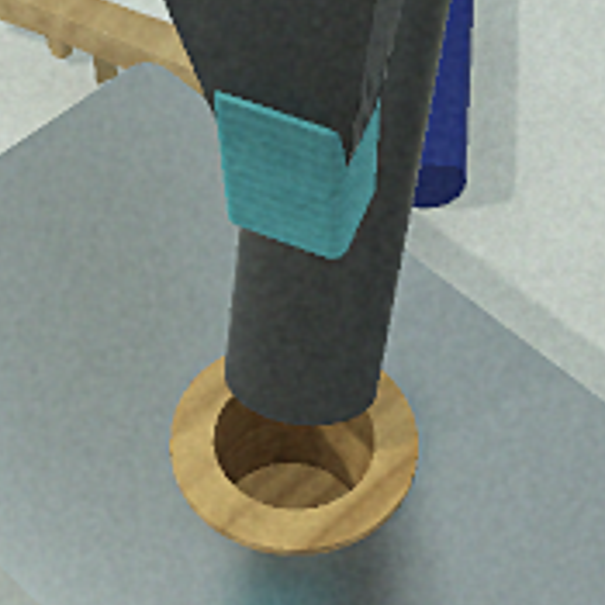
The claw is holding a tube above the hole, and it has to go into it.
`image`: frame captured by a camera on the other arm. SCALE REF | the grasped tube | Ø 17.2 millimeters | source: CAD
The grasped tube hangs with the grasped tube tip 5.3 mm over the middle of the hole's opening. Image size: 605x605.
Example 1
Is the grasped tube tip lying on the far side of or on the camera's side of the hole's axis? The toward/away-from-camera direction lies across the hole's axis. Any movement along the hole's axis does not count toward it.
far side
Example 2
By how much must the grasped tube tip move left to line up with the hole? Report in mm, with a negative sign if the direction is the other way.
+0.4
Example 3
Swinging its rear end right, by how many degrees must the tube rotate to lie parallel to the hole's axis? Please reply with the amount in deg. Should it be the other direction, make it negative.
-4.7
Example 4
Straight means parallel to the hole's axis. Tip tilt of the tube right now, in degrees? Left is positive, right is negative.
+4.7°
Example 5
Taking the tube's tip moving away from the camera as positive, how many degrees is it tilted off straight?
-20.6°
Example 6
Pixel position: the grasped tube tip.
(300, 378)
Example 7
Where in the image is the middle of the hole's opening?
(294, 438)
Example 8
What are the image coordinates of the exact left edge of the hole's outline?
(213, 434)
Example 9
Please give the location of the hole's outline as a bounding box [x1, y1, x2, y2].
[213, 372, 375, 509]
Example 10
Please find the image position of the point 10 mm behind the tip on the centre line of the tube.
(312, 302)
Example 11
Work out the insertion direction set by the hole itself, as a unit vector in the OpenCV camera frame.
[-0.02, 0.53, 0.85]
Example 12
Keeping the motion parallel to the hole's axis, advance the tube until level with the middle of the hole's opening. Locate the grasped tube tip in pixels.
(299, 404)
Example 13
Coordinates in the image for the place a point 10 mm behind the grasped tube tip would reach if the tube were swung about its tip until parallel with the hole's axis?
(303, 325)
